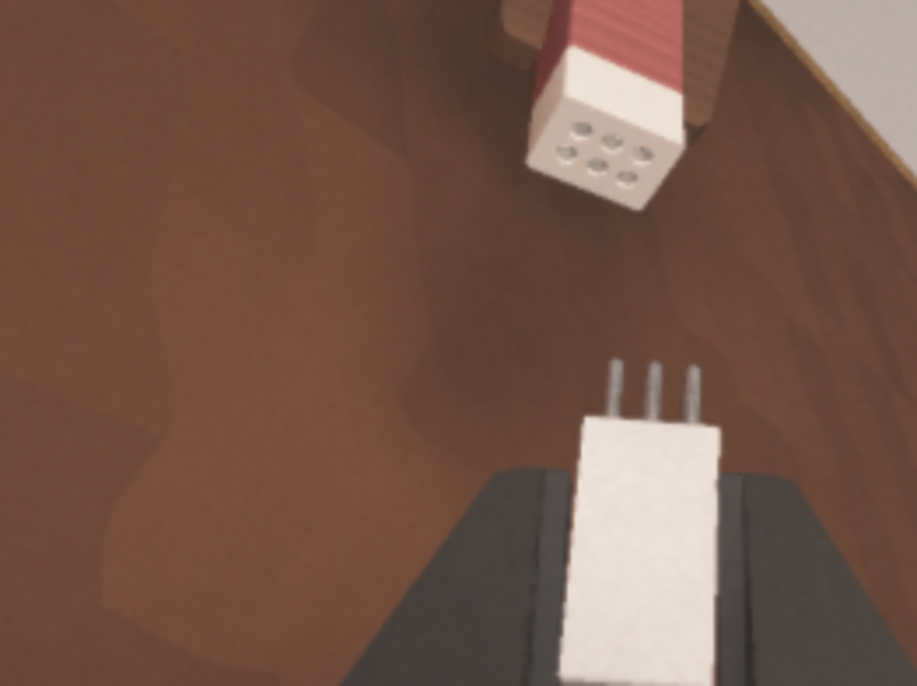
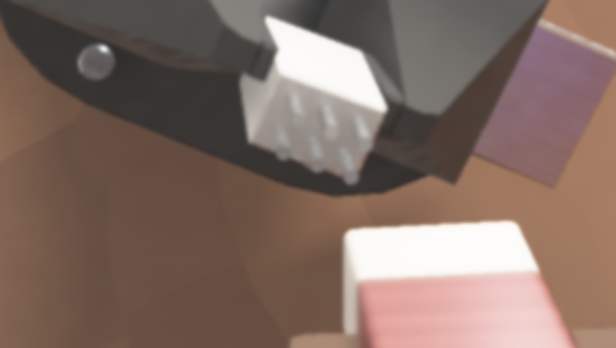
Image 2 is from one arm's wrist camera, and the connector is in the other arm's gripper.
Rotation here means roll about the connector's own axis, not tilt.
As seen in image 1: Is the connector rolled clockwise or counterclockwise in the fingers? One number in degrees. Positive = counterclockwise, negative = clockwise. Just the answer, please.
-3
